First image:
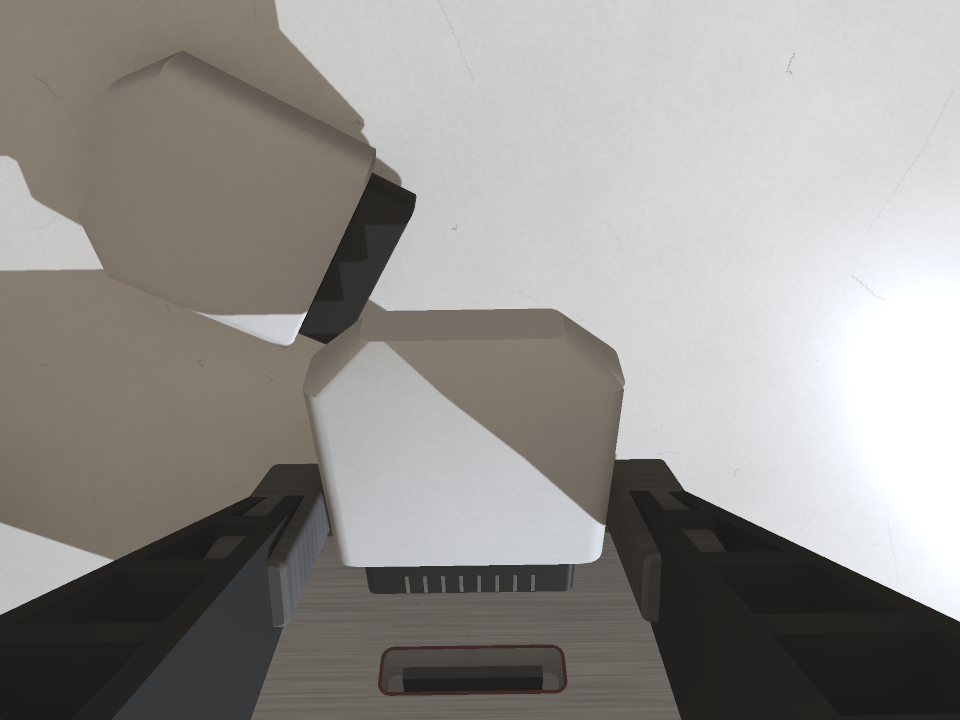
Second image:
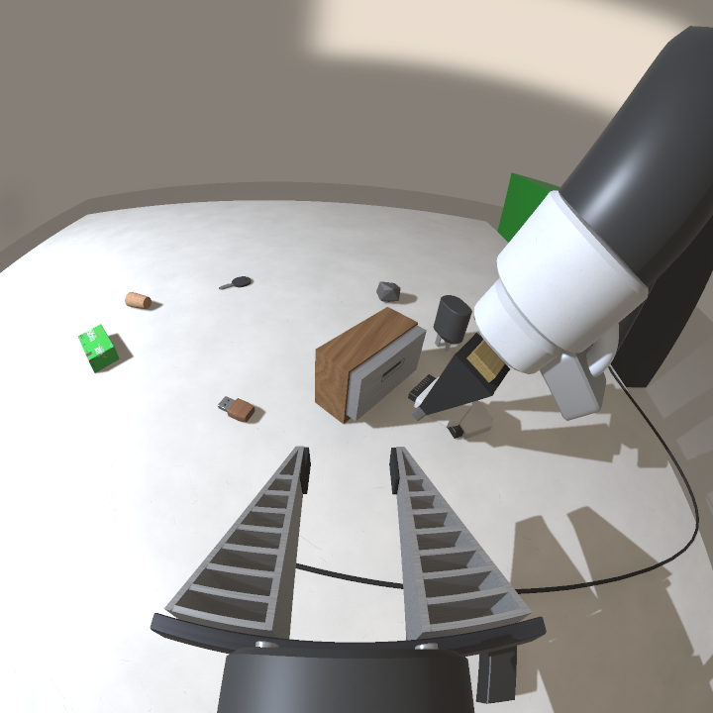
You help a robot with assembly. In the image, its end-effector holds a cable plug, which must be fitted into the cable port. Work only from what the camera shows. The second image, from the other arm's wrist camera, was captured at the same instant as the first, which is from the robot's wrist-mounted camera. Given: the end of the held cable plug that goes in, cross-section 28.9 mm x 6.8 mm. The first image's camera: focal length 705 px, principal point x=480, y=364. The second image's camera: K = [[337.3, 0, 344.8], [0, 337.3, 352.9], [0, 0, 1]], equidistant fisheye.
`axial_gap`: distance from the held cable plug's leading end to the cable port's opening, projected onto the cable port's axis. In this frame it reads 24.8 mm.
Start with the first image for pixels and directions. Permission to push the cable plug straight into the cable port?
Yes. It's lined up and straight, so push it straight in.
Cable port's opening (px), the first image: x=472, y=669
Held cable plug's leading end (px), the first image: x=470, y=573
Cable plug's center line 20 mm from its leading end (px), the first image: x=467, y=474
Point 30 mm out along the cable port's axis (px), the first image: x=468, y=550
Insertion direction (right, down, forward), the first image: [0.01, 0.81, 0.59]
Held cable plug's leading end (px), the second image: x=418, y=385
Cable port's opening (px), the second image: x=393, y=369
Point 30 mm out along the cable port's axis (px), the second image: x=424, y=388
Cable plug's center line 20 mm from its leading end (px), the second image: x=440, y=399
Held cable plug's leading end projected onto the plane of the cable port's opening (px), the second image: x=393, y=369
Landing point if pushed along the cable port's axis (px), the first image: x=473, y=669
